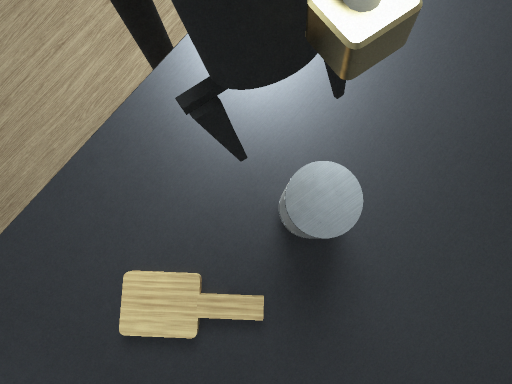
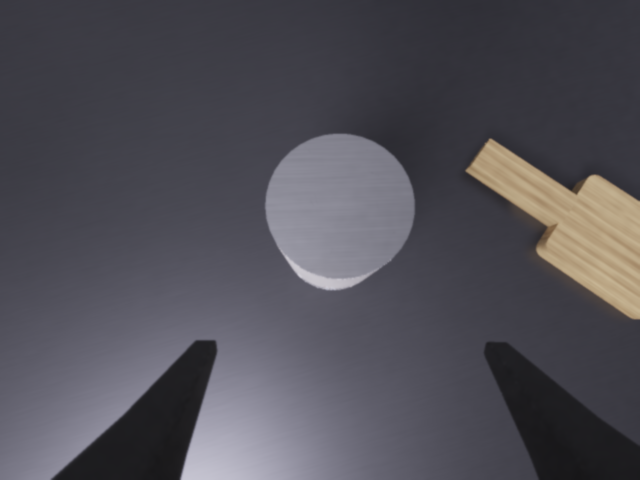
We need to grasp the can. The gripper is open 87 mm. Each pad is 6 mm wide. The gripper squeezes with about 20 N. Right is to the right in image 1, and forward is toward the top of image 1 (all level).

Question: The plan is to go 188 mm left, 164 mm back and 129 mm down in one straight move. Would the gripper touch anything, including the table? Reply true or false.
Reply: false
